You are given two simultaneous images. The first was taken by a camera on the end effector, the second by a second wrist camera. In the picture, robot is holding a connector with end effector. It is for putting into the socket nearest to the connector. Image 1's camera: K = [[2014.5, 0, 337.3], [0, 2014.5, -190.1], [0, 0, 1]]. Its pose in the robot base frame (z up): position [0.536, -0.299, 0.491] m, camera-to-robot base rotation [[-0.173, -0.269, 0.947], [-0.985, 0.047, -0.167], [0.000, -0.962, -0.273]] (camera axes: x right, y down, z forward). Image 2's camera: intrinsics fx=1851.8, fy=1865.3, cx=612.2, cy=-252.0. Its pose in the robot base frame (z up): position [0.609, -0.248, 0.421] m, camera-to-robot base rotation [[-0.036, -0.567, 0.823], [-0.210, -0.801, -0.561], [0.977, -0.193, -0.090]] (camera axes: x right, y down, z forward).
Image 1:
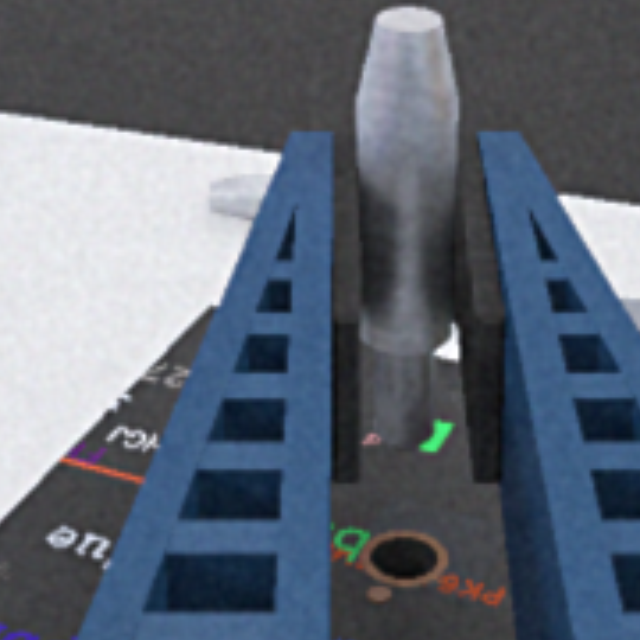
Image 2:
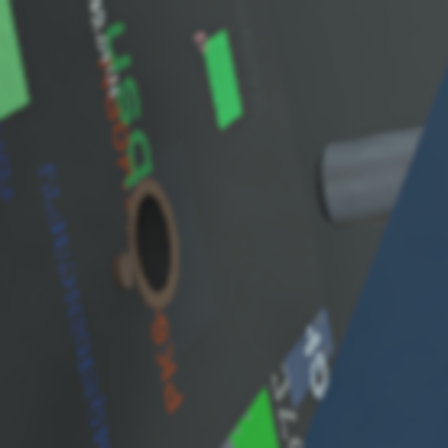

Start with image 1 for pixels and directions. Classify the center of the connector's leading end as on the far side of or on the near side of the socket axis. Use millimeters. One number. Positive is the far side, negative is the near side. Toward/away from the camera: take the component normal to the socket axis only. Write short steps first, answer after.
Image 1: tip at (404, 438), socket at (404, 558)
Image 2: tip at (324, 189), socket at (153, 242)
Let g be the gap along the axis, d the offset away from image 1's camera, and s the offset to the right in image 1
s ≈ -0.1 mm
In image 1 it looks 10.1 mm out along the axis: 0.81 g + 0.59 d = 10.1
In image 2 it looks -1.4 mm across the axis (down is positive): -0.57 d + 0.82 s = -1.4
Solving: g = 10.8 mm, d = 2.3 mm
So: +2.3
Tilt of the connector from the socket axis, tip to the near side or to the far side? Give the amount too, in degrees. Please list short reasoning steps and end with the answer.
If it were straight, the connector would be seen about 57° from end-on
It's seen about 57° from end-on
Its back end leans 57 - 57 = 0°
So: 0°
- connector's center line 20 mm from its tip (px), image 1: (406, 237)
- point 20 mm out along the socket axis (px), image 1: (406, 362)
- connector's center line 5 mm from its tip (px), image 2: (399, 175)
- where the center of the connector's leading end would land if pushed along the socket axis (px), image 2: (161, 218)
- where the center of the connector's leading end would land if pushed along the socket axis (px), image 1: (403, 542)
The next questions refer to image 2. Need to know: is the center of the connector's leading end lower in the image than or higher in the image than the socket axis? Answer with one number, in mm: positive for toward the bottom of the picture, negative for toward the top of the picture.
-1.4
